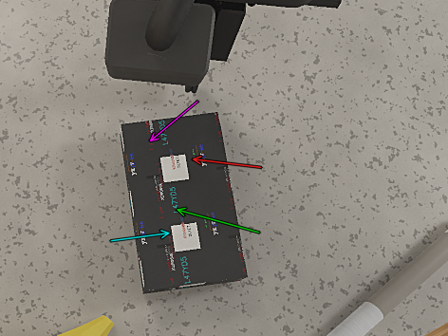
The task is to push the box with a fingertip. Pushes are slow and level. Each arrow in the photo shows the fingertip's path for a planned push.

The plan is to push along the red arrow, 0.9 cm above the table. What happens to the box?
It slides, and turns counterclockwise by about 20° (seen from above).

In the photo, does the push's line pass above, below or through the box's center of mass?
Above it

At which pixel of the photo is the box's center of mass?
(180, 203)
